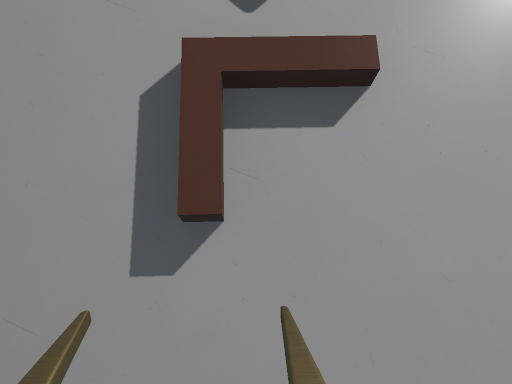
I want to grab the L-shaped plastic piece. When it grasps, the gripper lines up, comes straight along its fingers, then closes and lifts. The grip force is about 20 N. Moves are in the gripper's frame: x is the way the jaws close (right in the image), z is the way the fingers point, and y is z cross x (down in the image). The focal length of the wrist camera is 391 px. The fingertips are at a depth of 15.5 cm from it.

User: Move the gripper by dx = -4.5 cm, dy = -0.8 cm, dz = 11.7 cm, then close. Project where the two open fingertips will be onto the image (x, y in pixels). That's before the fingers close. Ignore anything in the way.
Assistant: (83, 183) and (198, 181)

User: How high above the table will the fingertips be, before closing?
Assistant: 1.7 cm

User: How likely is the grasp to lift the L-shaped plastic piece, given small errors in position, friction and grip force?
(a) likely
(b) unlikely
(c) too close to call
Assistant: b
